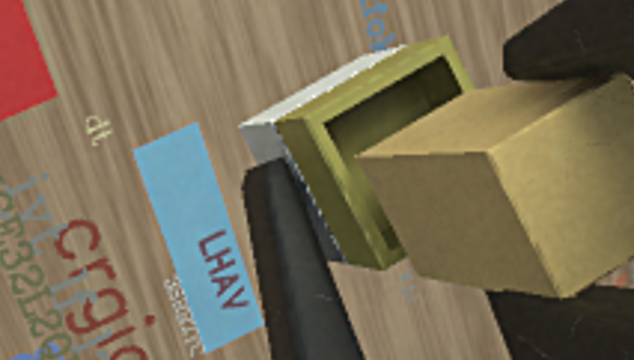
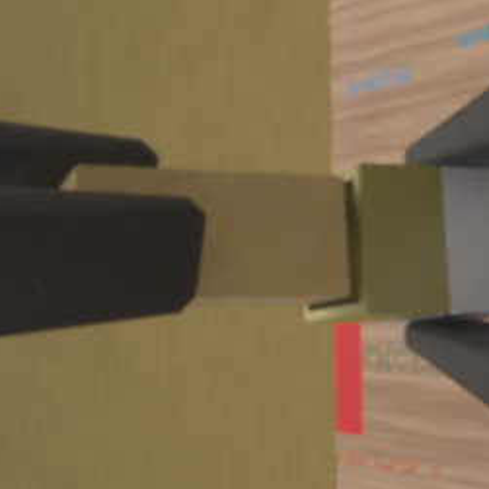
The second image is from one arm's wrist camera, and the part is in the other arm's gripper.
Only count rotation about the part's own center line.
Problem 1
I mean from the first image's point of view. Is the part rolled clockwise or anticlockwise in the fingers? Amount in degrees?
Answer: Anticlockwise, 30 degrees
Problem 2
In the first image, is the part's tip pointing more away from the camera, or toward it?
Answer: Away
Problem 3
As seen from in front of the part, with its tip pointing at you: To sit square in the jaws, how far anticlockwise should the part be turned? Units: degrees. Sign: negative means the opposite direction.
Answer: +30
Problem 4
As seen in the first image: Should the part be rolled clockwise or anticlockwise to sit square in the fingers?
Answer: Clockwise
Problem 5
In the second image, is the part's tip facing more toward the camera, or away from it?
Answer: Away
